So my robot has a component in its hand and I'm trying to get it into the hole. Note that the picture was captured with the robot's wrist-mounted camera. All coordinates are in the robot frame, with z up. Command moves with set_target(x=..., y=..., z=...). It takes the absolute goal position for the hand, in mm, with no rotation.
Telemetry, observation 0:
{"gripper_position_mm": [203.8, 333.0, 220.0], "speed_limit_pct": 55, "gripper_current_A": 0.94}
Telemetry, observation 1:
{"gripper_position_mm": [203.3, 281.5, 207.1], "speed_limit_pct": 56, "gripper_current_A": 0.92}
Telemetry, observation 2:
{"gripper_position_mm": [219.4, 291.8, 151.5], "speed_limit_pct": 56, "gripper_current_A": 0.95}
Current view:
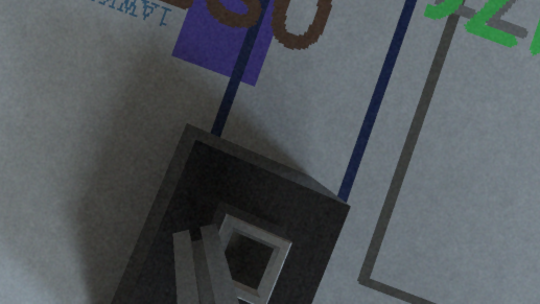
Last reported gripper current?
0.95 A
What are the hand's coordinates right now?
[219.4, 291.8, 151.5]
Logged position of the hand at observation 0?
[203.8, 333.0, 220.0]
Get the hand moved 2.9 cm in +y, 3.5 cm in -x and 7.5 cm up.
set_target(x=184.4, y=320.8, z=226.5)
